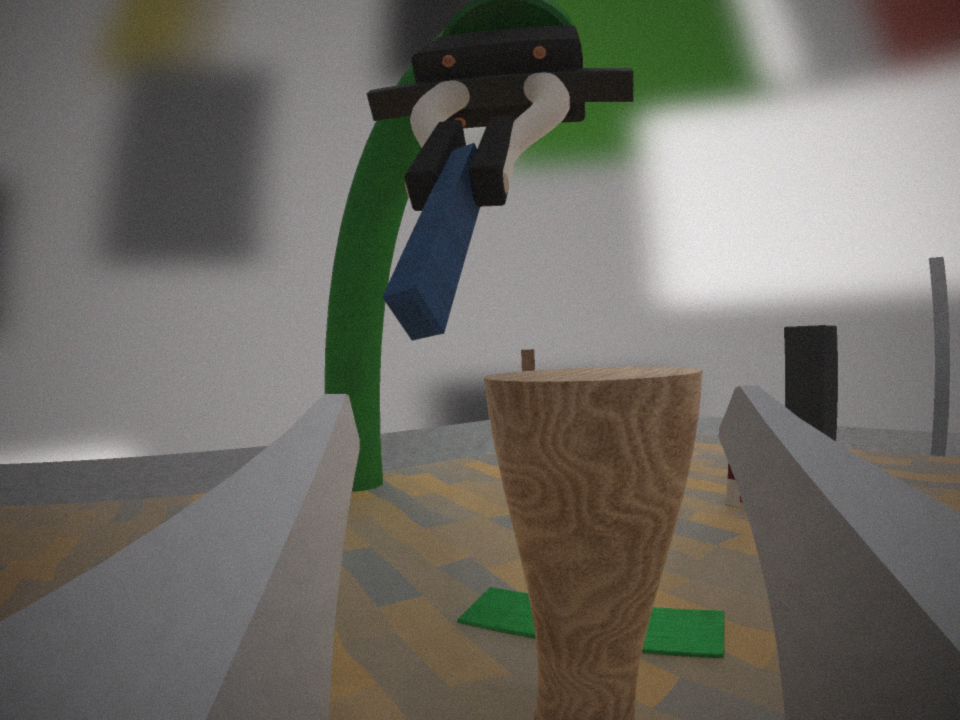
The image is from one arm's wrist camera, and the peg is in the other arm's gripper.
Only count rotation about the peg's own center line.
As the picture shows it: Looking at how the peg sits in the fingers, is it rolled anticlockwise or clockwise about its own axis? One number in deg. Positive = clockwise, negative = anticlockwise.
-15
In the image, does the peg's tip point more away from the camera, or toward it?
Toward
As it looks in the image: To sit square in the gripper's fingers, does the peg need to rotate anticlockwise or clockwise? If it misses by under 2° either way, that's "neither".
Clockwise
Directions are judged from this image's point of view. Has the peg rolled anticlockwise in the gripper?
Yes
